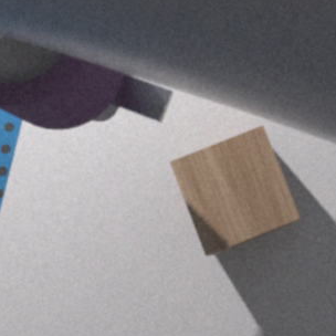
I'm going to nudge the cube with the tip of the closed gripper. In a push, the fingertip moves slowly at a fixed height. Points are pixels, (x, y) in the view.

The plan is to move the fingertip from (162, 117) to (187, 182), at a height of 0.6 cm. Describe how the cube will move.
It slides, and turns counterclockwise by about 35° (seen from above).
